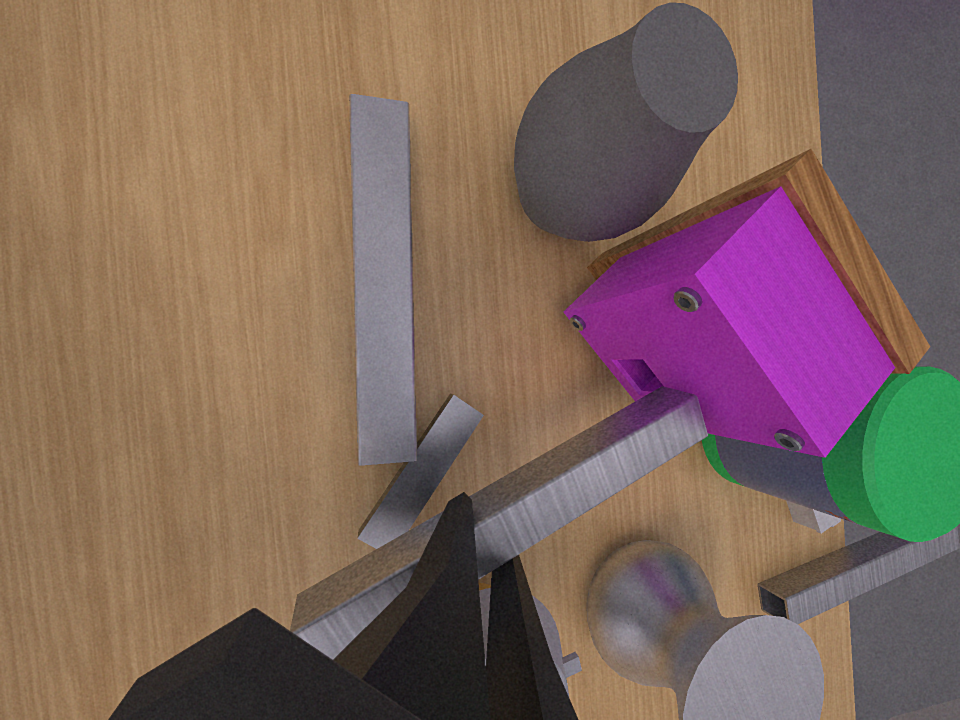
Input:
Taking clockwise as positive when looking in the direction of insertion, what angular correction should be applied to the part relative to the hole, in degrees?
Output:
-8.3°
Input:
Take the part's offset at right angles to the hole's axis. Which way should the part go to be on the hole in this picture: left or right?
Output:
left
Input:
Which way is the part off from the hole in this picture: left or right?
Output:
right
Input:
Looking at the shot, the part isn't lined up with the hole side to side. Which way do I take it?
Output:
Left
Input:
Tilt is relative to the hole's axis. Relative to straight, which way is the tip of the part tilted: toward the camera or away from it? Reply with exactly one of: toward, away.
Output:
away
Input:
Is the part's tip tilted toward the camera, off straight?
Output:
No.
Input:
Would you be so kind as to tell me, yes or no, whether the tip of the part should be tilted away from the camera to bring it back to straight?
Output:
No
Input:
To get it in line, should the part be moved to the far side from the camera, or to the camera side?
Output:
To the far side from the camera, 6.7 mm.
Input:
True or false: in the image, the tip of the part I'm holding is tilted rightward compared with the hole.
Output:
True
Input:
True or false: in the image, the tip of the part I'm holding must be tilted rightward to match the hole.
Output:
False
